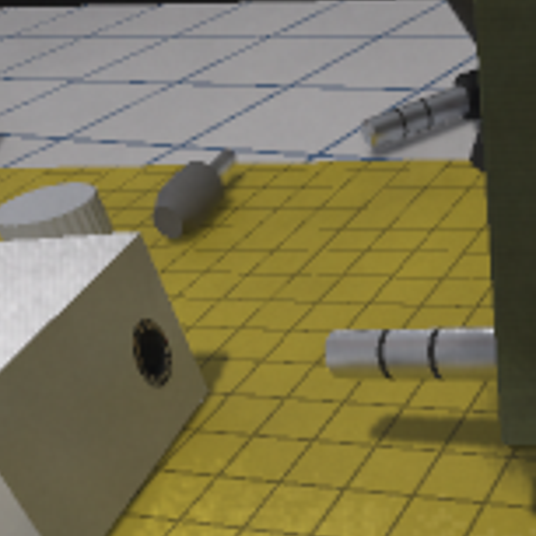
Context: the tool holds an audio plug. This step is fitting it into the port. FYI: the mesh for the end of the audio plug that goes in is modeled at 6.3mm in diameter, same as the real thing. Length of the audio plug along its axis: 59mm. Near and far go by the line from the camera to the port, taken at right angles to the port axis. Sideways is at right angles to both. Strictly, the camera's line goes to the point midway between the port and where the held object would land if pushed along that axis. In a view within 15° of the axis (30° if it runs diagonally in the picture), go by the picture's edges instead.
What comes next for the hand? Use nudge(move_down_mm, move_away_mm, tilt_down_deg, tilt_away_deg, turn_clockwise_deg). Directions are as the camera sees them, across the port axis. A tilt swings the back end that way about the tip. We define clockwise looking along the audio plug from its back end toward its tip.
nudge(-1.1, 10.3, -1, 10, 0)
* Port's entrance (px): (152, 353)
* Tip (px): (332, 354)
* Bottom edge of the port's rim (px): (156, 377)
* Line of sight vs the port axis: 57°
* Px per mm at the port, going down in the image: 7.0
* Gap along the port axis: 34 mm
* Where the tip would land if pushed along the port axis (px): (113, 363)
